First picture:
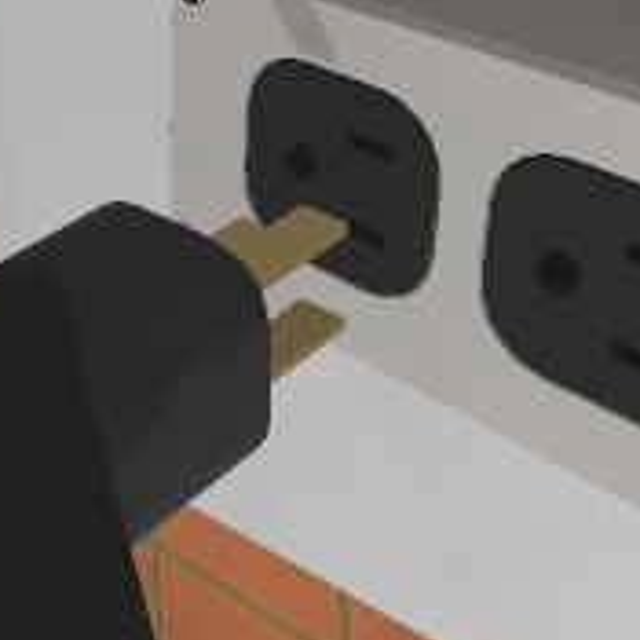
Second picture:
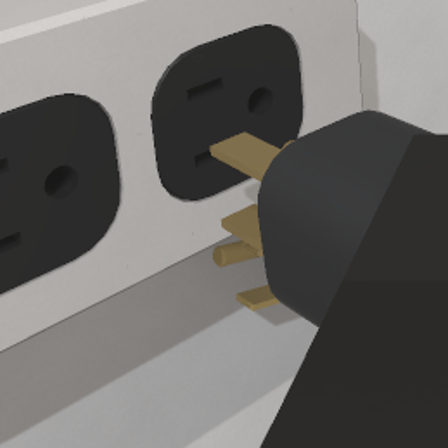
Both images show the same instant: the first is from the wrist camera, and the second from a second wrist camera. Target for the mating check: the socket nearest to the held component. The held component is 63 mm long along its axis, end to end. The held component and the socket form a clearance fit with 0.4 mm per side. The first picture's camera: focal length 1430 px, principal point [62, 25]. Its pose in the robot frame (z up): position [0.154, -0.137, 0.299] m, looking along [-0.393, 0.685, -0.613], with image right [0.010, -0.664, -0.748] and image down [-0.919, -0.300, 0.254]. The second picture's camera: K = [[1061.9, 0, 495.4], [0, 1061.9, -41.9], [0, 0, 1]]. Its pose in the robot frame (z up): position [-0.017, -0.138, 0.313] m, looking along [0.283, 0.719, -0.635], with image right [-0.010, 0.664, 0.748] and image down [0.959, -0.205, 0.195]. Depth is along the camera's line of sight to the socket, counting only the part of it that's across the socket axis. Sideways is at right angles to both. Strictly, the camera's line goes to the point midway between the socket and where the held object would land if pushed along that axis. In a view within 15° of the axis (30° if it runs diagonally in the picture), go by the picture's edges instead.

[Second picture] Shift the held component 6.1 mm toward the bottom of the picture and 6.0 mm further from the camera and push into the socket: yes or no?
No. That move goes the wrong way. Tilt the held component's tail end 3.7° further from the camera, pivoting on its leading end. Move the held component 6.1 mm toward the top of the picture and 6.0 mm further from the camera. Then guide it straight in.
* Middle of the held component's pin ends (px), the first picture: [290, 250]
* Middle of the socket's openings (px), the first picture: [334, 177]
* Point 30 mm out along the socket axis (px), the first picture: [174, 258]
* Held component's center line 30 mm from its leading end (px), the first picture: [114, 366]
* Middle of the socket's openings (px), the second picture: [233, 112]
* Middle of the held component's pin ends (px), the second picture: [259, 166]
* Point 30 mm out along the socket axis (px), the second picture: [343, 166]
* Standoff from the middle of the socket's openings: 19.1 mm
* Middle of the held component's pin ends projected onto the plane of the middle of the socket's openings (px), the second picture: [192, 131]
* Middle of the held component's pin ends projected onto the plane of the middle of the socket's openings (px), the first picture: [388, 197]

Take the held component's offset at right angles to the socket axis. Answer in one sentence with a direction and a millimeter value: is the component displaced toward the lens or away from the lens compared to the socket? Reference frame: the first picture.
It is displaced 6.6 mm toward the lens.
